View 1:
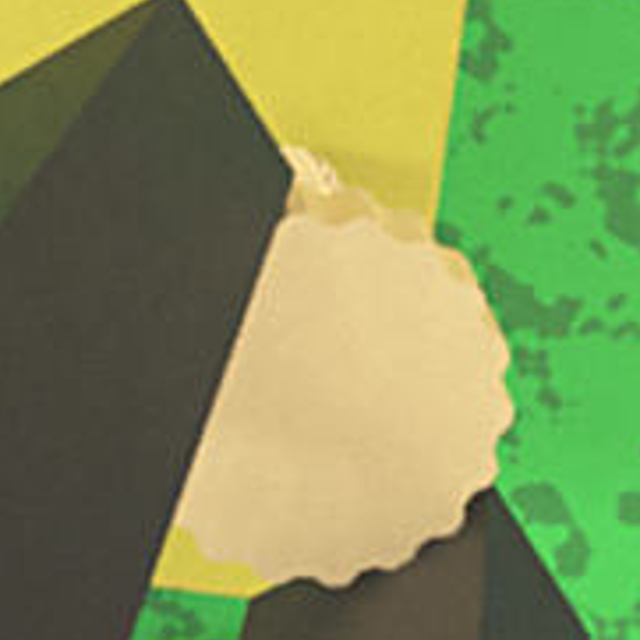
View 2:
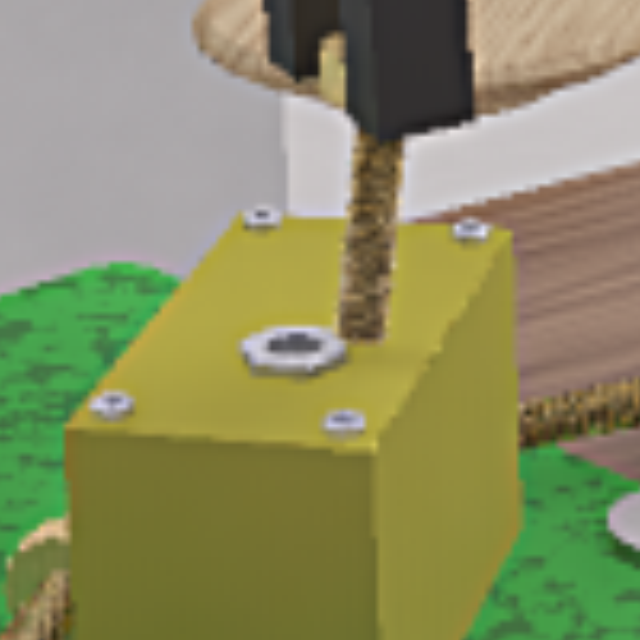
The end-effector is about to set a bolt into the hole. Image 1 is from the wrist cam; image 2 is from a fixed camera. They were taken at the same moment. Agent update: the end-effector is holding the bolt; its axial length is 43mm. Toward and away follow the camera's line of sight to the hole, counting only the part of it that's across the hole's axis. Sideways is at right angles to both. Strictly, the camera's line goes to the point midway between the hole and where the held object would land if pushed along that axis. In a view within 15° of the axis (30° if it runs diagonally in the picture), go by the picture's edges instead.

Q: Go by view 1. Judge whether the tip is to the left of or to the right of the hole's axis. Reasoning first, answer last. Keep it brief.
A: Tip at [283, 201], hole at [144, 221]
Gap along the axis ≈ 0.7 mm
Pushed straight in, it lands at [284, 198]
Its miss has a component of 123.0 px to the right
Scale that way ≈ 15.03 px/mm
Offset = 123.0 / 15.03 = 8.2 mm
Final answer: Right
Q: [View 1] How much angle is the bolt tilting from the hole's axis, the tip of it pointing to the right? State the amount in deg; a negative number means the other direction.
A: -5
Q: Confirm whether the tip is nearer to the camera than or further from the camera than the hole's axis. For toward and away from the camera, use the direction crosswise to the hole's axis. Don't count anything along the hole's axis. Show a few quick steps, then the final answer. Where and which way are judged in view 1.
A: View 1: tip at [283, 201], hole at [144, 221]
View 2: tip at [360, 337], hole at [294, 344]
Let g be the gap along the axis, d the offset away from view 1's camera, and s the offset to the right in view 1
s ≈ 8.2 mm
In view 1 it looks -5.1 mm out along the axis: 0.34 g + 0.94 d - 0.08 s = -5.1
In view 2 it looks 0.7 mm out along the axis: 0.92 g - 0.33 d - 0.19 s = 0.7
Solving: g = 0.7 mm, d = -5.0 mm
Final answer: Nearer
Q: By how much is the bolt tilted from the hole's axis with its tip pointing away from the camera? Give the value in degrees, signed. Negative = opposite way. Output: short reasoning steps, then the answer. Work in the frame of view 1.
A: Tip at [283, 201]
30 mm back along its center line: [305, 329]
If it were straight, that would be at [238, 364]
The difference has a component of 54.2 px nearer to the camera
At about 17.16 px/mm, that's 54.2 / 17.16 = 3.2 mm
Its tail end leans asin(3.2 / 30) = 6° that way, so its tip points further from the camera
Final answer: 6
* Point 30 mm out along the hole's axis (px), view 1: [67, 388]
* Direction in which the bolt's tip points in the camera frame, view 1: [-0.15, -0.30, 0.94]
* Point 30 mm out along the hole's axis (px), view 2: [286, 147]
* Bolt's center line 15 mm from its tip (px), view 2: [370, 237]
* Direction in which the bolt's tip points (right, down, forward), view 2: [-0.10, 0.98, 0.15]
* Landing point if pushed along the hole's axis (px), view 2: [360, 341]
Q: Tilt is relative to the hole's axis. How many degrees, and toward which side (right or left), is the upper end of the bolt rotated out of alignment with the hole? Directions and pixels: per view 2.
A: 8° to the right
